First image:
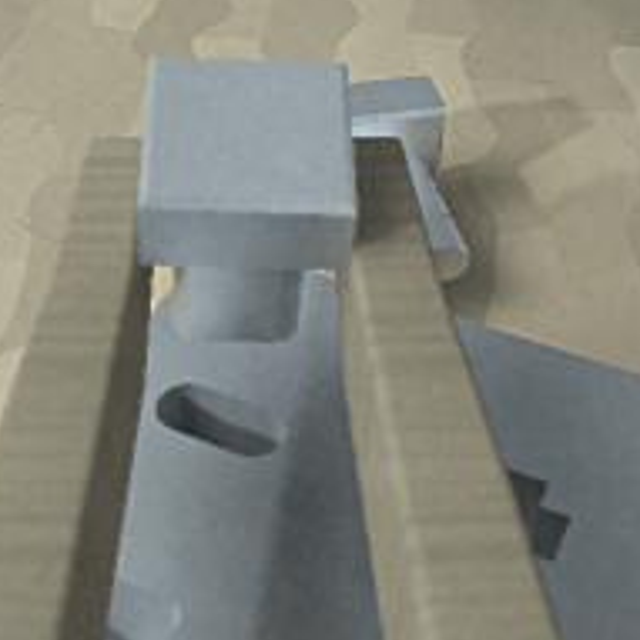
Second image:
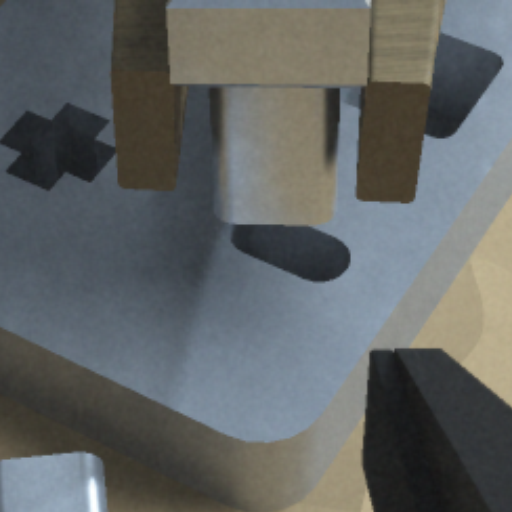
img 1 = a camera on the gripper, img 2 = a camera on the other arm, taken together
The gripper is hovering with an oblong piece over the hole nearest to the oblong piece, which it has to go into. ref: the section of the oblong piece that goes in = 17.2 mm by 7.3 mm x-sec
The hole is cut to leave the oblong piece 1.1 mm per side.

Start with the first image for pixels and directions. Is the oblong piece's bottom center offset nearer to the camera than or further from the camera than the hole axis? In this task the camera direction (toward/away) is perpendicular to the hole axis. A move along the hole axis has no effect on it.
further
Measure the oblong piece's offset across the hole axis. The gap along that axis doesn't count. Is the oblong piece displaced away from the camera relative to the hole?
Yes
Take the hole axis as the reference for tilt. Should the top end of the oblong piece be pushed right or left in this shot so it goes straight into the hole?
Left.
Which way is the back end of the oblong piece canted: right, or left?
It's canted right.
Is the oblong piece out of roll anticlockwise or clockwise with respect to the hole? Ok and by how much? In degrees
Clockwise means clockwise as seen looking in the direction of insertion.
anticlockwise, 26.1 degrees
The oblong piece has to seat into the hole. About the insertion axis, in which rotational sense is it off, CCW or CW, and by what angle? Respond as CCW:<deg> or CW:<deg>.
CCW:26.1
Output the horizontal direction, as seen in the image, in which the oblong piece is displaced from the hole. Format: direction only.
right
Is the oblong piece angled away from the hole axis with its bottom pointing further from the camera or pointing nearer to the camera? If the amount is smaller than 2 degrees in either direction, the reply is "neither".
further
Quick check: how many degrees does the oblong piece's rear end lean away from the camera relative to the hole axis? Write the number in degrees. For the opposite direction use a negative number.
-11.0
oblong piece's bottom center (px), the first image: [235, 319]
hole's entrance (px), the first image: [219, 419]
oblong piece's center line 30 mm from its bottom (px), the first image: [245, 174]
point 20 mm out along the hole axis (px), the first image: [219, 316]
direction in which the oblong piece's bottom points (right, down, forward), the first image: [-0.04, 0.66, 0.75]
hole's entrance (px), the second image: [289, 244]
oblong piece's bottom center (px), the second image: [274, 209]
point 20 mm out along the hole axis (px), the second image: [293, 147]
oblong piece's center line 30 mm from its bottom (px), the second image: [273, 13]
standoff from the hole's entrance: 13.8 mm
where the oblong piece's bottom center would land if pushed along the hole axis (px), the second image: [272, 274]
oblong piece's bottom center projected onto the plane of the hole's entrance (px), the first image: [235, 389]
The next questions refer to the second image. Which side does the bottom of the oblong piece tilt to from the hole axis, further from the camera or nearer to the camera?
nearer
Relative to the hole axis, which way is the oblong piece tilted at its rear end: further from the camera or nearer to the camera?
further
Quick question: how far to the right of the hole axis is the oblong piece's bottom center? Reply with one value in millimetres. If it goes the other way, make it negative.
-2.3
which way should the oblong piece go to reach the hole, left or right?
right
